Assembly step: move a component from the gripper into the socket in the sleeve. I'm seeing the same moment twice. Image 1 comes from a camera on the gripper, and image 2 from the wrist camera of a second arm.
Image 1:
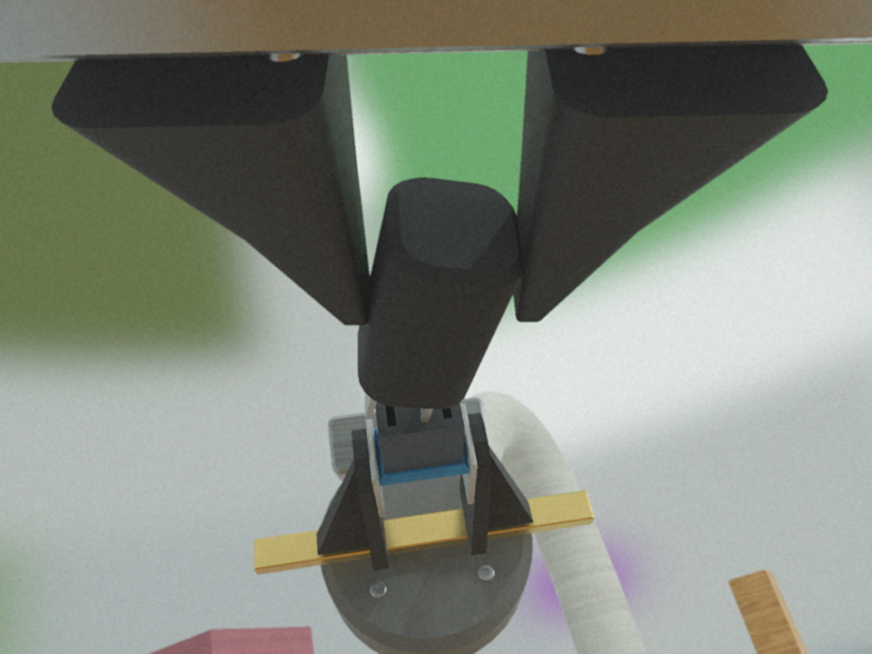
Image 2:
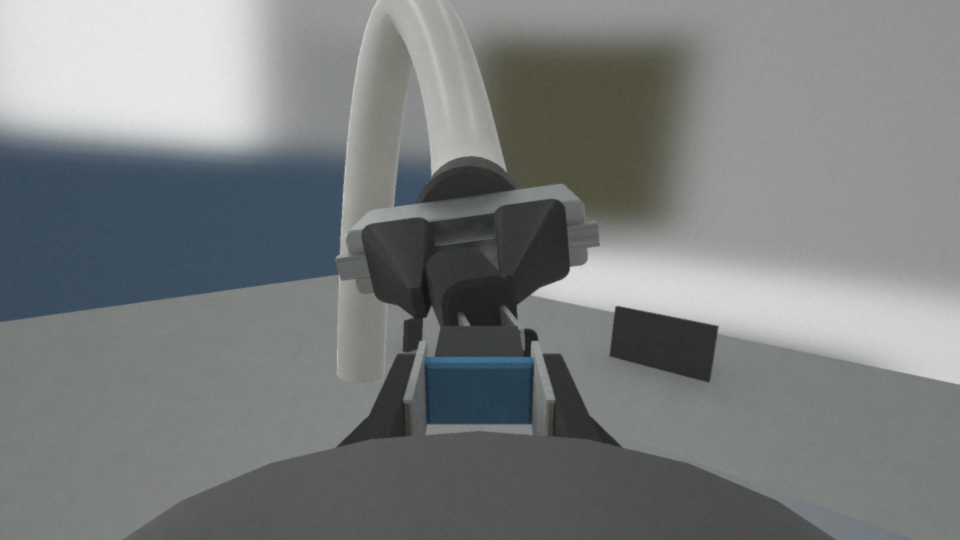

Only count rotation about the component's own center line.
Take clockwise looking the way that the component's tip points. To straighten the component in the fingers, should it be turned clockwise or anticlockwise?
clockwise

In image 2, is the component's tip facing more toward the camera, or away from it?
toward

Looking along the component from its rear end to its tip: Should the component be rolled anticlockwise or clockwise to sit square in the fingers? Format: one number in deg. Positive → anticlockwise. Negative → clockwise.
-3

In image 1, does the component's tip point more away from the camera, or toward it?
away
